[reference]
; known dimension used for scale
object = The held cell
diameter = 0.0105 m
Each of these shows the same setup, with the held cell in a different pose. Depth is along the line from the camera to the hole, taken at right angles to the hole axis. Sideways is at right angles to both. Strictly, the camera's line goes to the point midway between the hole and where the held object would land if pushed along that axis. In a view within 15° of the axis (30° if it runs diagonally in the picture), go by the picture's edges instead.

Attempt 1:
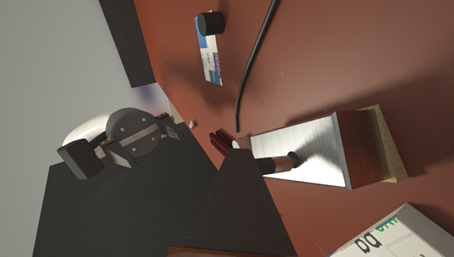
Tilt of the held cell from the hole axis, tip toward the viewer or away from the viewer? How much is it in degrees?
1° away
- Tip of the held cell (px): [287, 163]

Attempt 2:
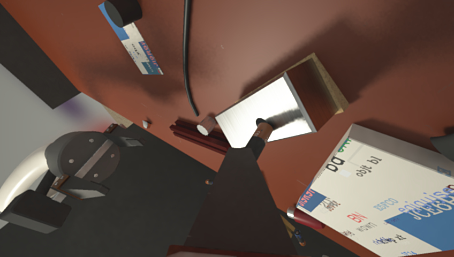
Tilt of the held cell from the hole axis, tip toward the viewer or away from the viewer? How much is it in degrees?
2° away
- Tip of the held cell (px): [265, 128]
